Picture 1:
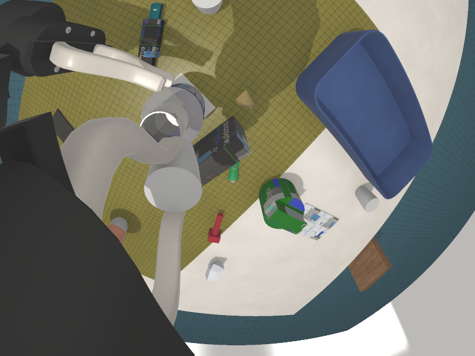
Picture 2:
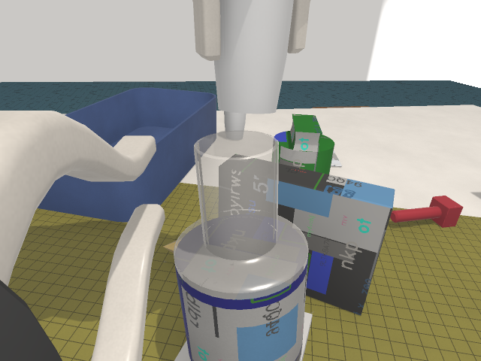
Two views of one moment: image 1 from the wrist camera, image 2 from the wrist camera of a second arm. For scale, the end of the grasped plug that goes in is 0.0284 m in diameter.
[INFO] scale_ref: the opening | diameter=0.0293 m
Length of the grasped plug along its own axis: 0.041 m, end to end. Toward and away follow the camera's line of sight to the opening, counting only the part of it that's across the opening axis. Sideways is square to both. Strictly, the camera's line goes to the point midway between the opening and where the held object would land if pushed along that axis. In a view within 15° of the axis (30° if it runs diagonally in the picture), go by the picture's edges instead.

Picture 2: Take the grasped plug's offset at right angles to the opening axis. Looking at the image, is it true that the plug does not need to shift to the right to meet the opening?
Yes
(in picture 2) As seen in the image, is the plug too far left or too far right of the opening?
Too far right
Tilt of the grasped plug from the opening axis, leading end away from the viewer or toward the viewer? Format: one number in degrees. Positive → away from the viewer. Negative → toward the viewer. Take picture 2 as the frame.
-7
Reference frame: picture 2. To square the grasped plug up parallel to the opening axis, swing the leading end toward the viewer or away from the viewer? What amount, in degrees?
7° away
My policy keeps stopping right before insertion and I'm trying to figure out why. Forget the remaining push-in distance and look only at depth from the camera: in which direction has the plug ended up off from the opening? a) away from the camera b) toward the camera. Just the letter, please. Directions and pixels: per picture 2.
a
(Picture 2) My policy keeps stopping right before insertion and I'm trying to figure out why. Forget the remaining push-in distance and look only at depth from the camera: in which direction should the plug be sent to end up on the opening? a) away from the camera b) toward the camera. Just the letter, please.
b
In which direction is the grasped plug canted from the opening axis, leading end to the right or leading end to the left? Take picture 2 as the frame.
left
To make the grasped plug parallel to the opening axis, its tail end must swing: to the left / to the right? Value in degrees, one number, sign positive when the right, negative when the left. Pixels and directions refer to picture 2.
-5
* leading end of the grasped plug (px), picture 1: [176, 152]
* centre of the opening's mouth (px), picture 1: [159, 133]
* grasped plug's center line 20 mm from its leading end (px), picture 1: [174, 168]
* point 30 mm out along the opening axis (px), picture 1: [148, 148]
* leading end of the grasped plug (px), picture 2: [247, 110]
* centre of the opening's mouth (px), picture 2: [236, 142]
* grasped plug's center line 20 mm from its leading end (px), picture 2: [249, 57]
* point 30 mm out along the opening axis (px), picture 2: [232, 57]
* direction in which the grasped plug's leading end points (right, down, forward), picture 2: [-0.05, 0.95, 0.32]
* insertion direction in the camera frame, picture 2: [0.04, 0.90, 0.44]
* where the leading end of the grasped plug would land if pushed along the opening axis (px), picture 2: [247, 129]
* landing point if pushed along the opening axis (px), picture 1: [178, 147]
